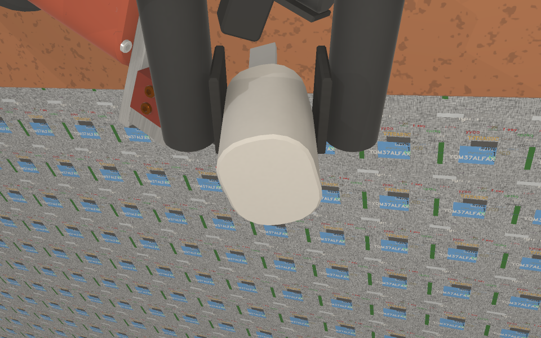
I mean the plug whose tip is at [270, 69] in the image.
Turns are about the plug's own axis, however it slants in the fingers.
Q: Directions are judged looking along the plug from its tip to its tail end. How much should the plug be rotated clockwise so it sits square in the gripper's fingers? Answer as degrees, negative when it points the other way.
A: -16
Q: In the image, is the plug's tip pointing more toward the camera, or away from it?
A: away
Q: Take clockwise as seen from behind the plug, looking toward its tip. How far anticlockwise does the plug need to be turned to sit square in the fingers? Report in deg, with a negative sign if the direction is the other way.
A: -16
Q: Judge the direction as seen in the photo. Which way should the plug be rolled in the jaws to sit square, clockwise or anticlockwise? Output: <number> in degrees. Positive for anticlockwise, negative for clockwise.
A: -16
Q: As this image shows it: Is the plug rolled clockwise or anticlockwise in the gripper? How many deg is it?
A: anticlockwise, 16 degrees
